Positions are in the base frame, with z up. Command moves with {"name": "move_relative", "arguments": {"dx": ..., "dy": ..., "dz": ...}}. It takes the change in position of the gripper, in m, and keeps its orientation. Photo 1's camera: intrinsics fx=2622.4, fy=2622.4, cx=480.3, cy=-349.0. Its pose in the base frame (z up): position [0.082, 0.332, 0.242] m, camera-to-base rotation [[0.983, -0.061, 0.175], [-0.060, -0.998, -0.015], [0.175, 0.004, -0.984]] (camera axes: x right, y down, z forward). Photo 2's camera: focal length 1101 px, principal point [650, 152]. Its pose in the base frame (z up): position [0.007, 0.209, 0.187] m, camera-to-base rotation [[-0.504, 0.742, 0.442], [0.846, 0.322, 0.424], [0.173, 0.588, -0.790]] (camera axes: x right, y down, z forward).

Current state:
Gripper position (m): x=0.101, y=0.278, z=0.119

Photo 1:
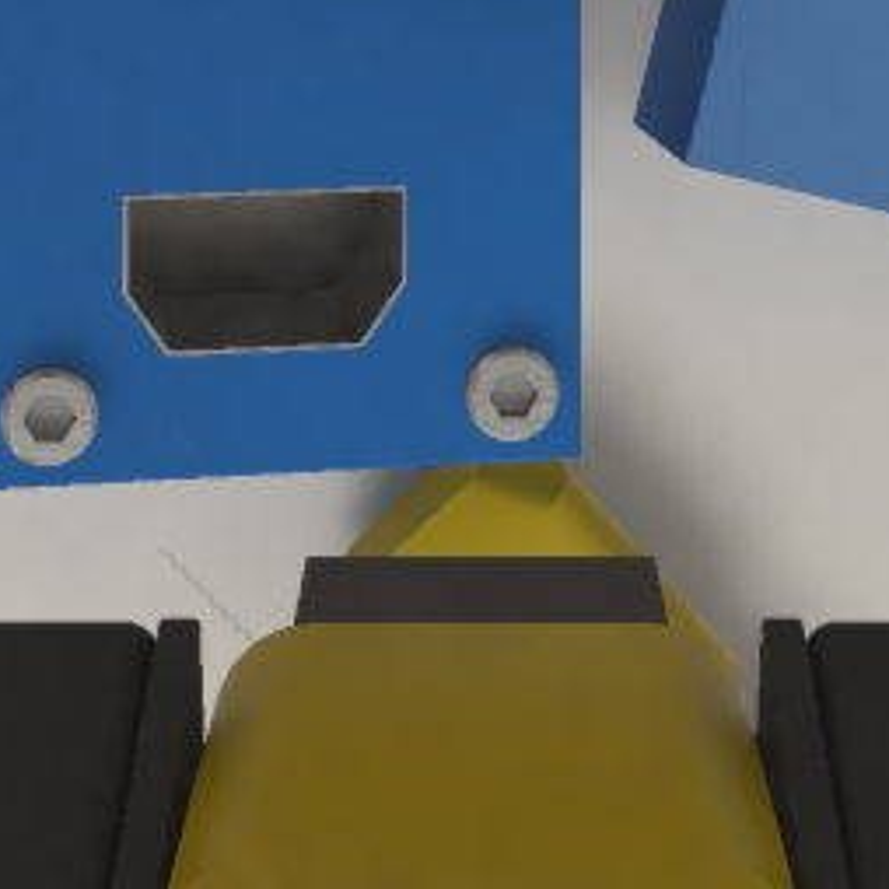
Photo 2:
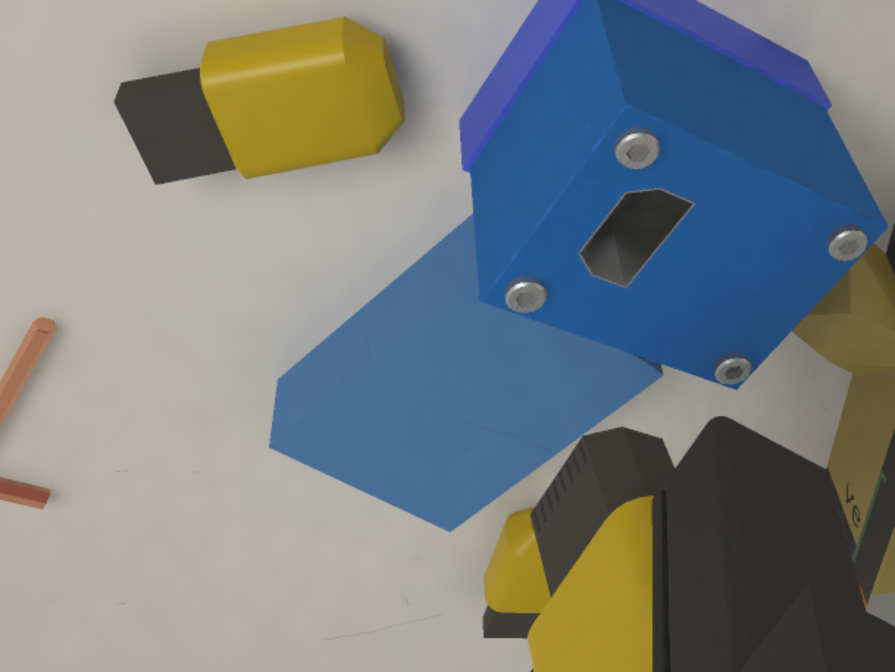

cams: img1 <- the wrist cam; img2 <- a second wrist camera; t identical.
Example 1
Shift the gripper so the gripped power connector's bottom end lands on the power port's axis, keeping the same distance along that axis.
{"name": "move_relative", "arguments": {"dx": -0.007, "dy": 0.011, "dz": 0.000}}

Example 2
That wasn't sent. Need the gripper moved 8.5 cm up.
{"name": "move_relative", "arguments": {"dx": 0.000, "dy": 0.000, "dz": 0.085}}
